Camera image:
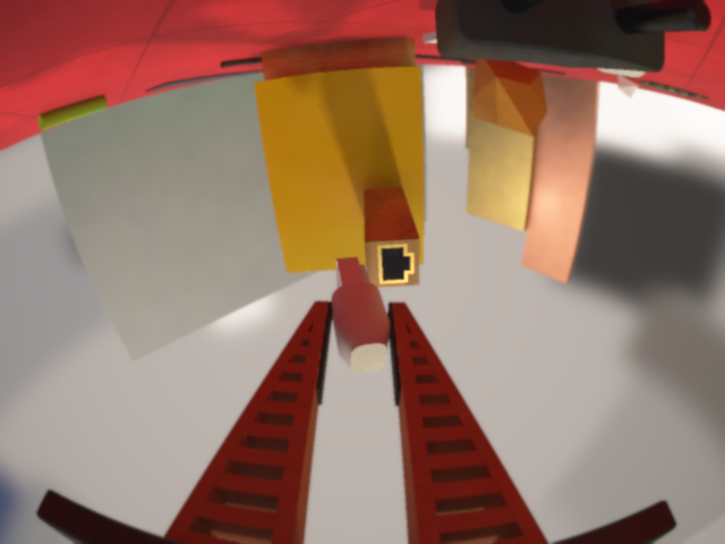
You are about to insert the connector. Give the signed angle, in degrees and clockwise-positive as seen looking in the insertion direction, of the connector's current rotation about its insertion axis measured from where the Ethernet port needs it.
+5°
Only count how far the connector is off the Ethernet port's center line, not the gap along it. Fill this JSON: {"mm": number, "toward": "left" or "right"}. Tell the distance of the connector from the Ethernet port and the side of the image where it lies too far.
{"mm": 14.8, "toward": "left"}
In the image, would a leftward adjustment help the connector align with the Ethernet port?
No
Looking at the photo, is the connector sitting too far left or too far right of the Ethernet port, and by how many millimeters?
Too far left, 14.8 mm
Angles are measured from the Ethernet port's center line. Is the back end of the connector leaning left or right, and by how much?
Right, 11°
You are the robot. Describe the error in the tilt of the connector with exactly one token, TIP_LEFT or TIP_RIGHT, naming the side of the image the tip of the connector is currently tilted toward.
TIP_LEFT
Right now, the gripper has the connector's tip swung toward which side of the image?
Left
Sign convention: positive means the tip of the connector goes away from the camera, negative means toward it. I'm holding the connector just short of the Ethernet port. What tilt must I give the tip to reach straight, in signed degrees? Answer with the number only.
9
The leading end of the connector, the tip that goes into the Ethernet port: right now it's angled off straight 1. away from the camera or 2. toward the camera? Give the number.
2
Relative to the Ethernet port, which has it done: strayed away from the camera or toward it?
away
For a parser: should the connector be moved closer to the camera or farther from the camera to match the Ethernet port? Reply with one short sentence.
It should be moved closer to the camera.
